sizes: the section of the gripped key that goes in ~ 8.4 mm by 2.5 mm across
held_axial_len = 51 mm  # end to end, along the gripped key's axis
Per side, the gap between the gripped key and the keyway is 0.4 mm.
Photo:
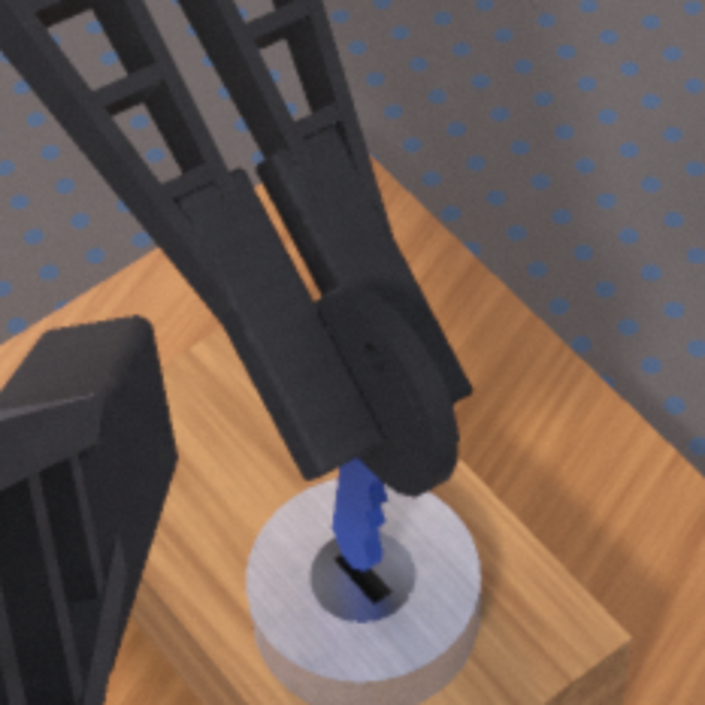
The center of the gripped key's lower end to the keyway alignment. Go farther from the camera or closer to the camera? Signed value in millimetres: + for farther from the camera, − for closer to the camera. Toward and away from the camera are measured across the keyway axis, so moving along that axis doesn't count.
-1
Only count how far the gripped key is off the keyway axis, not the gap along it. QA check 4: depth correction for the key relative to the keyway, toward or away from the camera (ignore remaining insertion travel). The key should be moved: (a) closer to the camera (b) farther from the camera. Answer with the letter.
a
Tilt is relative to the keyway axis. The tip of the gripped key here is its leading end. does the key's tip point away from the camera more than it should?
no
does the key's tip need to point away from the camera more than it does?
yes
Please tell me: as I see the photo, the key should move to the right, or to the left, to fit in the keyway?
To the right
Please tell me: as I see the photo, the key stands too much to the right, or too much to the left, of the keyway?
Too much to the left
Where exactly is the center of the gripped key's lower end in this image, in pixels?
(355, 557)
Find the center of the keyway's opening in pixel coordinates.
(362, 575)
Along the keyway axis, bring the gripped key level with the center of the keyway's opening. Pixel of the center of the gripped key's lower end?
(356, 567)
